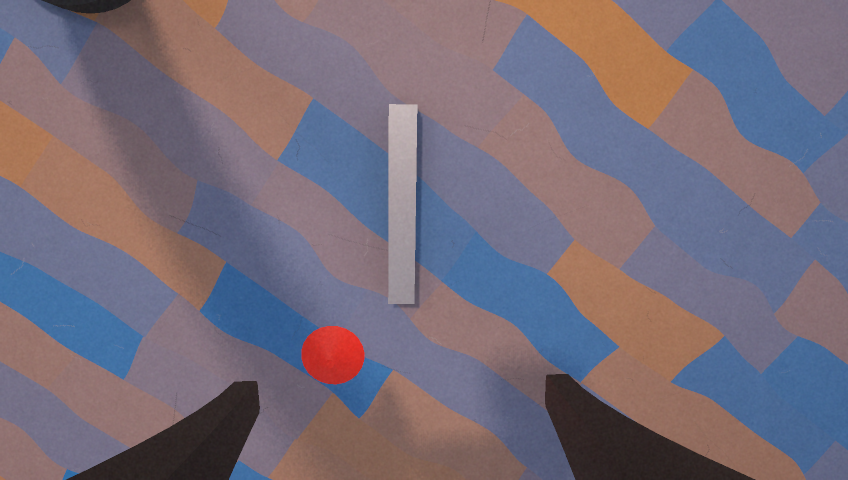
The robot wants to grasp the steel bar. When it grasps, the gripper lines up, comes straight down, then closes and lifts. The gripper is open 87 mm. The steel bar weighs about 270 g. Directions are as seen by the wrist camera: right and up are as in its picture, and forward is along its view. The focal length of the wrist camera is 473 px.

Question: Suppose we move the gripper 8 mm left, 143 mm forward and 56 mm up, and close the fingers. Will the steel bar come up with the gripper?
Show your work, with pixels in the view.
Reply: Open fingertips: (327, 225) and (471, 222)
Their height above the table: 20 mm
Way in: clear.
Between the pads: nothing. They close 2 mm short of it.
Answer: No.
